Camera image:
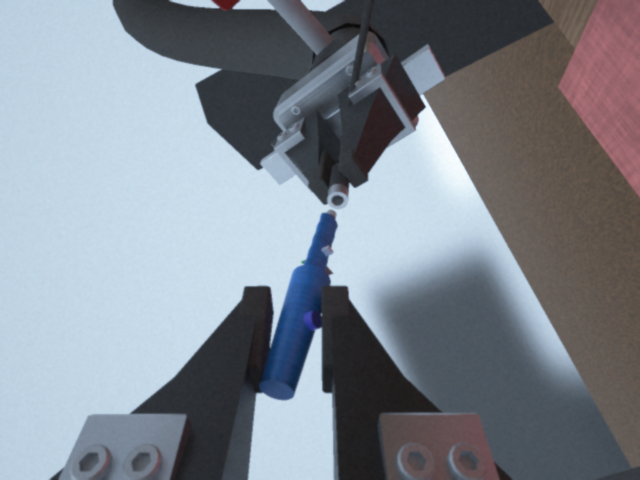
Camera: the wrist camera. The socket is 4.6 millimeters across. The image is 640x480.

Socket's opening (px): (337, 200)
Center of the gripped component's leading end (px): (331, 213)
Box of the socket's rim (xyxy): [331, 195, 343, 205]
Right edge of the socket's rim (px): (343, 201)
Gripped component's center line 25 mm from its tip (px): (317, 259)
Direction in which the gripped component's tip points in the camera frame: [0.20, -0.62, 0.76]
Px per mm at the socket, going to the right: 2.6
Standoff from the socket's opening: 8.7 mm
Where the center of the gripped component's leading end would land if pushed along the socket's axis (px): (333, 200)
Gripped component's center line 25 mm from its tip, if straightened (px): (325, 260)

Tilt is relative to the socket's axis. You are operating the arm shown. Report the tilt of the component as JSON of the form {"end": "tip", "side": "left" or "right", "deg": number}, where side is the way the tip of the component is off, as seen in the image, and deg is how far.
{"end": "tip", "side": "right", "deg": 6}

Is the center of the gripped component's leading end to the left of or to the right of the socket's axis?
Left
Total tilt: 6°
